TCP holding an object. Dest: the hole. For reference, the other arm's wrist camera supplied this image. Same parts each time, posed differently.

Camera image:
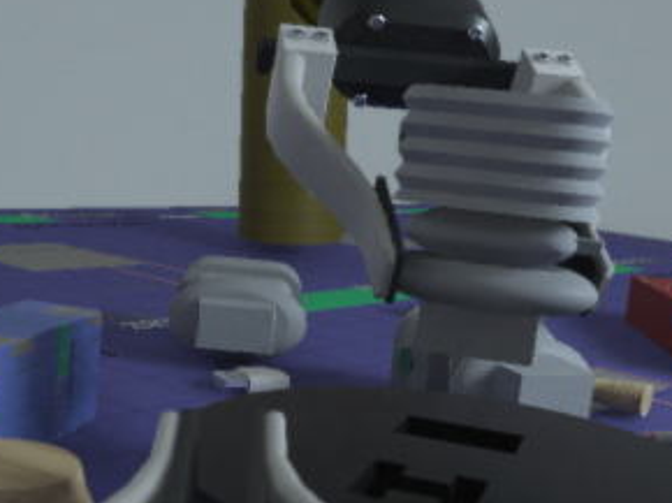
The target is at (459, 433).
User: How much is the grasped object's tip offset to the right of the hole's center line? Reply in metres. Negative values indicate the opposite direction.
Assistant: 0.002
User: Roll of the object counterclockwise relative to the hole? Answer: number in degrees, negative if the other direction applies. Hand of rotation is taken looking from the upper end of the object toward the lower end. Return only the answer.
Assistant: 2
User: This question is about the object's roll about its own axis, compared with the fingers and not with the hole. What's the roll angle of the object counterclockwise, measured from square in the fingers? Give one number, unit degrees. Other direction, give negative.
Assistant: -26
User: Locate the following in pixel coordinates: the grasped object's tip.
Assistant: (477, 352)

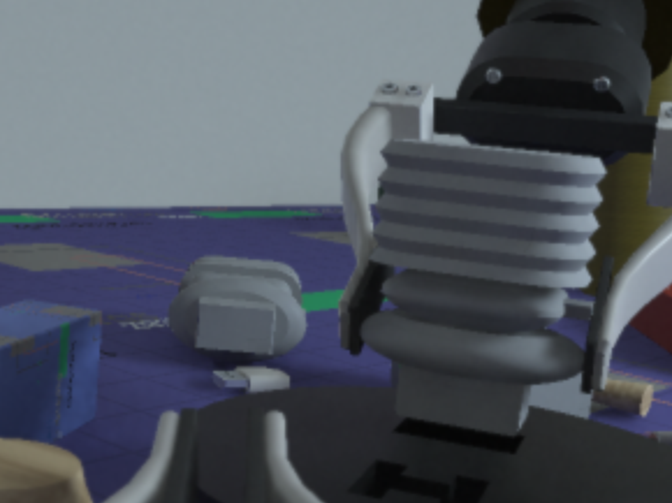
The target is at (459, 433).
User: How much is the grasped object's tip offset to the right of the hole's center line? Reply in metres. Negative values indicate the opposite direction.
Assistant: 0.000
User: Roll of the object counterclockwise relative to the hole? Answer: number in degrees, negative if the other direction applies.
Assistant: 0
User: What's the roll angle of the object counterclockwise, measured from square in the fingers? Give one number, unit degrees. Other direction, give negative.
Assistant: 0
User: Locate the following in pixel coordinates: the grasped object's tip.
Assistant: (461, 417)

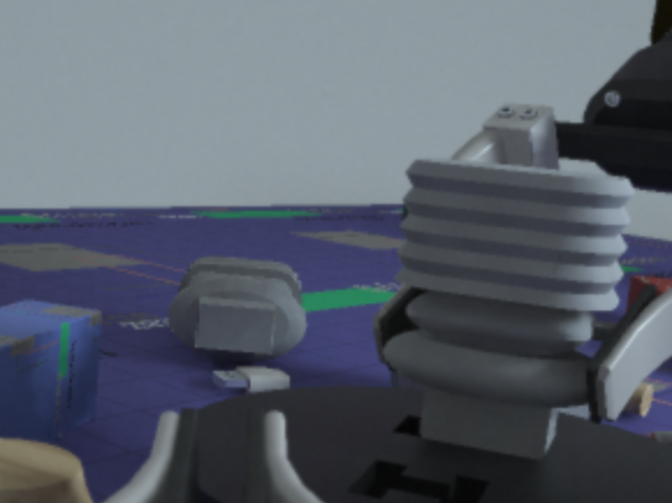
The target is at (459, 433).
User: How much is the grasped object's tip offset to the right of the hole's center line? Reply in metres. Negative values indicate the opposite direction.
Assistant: 0.007
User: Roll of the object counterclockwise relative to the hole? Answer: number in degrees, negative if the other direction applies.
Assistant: -1
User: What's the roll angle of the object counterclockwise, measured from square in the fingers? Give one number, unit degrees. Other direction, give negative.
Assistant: 18
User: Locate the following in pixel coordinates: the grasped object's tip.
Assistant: (487, 440)

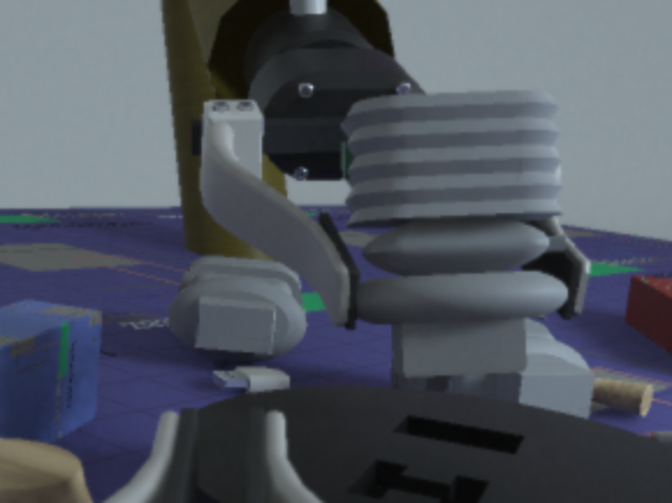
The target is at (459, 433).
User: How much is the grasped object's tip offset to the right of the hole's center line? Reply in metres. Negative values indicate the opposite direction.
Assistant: -0.002
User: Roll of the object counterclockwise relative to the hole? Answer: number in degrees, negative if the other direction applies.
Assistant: 21
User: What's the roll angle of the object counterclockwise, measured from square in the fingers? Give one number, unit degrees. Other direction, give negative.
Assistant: -8
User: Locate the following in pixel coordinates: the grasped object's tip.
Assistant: (458, 372)

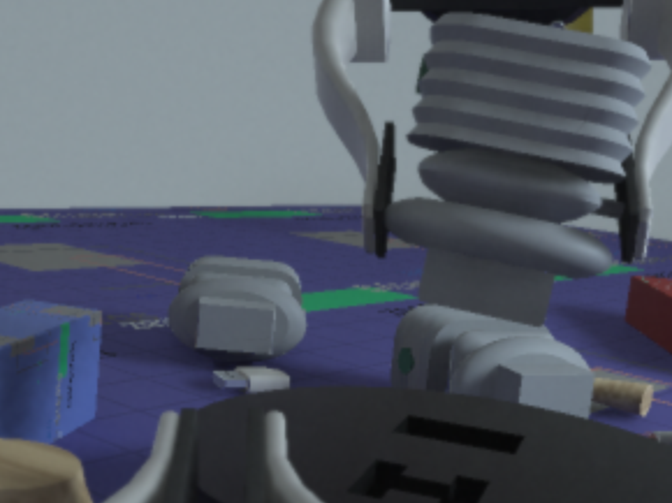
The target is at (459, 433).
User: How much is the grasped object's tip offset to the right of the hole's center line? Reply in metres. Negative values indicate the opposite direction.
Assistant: 0.001
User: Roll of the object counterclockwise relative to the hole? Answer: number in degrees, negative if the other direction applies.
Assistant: 9
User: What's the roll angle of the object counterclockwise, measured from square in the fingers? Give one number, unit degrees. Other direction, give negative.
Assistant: 1
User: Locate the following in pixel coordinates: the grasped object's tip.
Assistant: (478, 313)

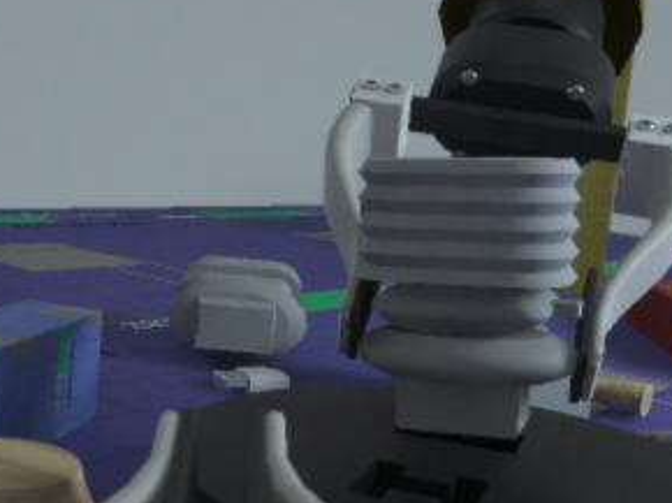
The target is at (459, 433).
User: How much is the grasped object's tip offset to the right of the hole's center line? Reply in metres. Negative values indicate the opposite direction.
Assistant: 0.001
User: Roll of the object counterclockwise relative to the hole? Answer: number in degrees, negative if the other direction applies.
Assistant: -1
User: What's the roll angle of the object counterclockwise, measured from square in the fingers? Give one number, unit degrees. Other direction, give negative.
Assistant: -8
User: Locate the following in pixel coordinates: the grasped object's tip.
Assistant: (463, 425)

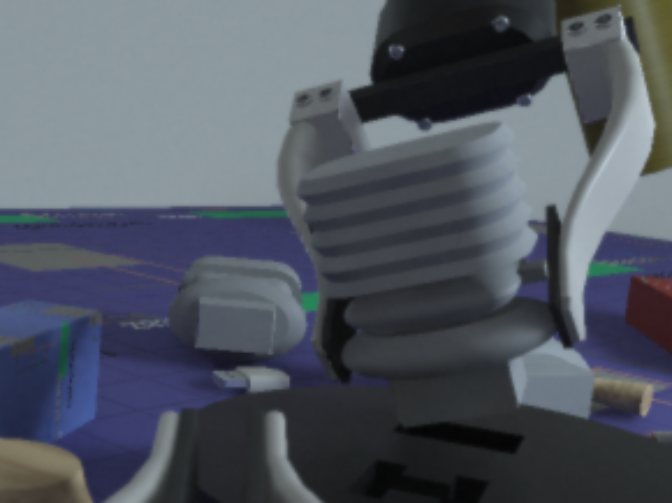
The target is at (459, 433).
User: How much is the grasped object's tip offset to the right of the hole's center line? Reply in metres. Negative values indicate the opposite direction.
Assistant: 0.001
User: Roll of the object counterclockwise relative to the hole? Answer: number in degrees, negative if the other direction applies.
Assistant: 0
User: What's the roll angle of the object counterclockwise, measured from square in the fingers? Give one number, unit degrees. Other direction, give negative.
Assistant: 0
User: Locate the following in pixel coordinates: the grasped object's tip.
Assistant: (465, 406)

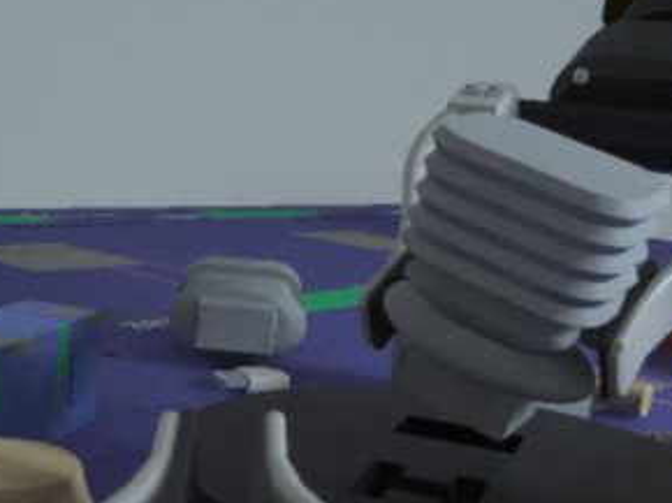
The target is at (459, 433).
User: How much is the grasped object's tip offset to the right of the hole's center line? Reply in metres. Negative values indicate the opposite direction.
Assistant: 0.000
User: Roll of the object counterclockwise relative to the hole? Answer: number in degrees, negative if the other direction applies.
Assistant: -14
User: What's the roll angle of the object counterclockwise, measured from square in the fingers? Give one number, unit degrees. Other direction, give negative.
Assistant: -1
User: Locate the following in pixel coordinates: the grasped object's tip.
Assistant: (463, 402)
